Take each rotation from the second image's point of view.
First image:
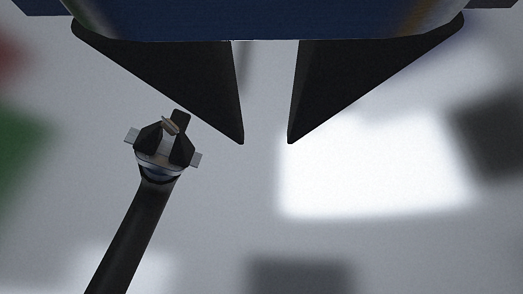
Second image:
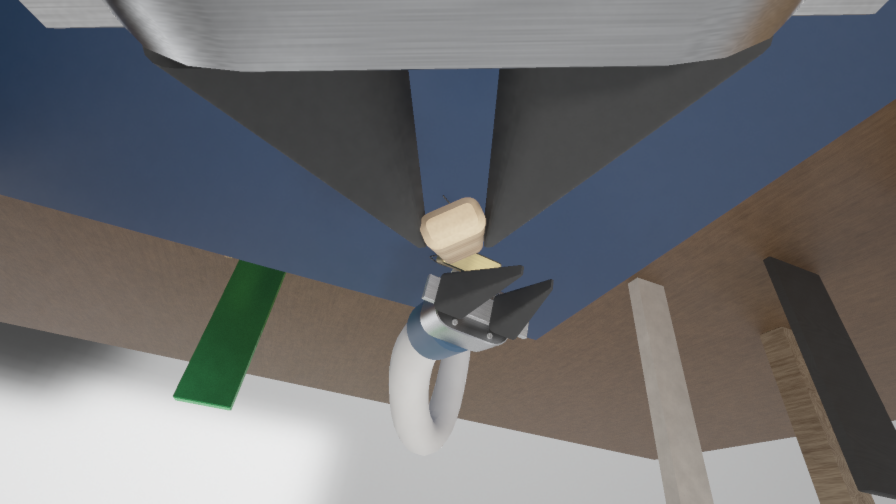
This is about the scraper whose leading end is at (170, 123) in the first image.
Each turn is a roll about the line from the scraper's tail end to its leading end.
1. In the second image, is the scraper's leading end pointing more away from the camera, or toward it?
Away
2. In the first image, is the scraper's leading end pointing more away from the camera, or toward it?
Toward
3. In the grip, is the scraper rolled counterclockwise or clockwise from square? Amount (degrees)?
22.8° counterclockwise
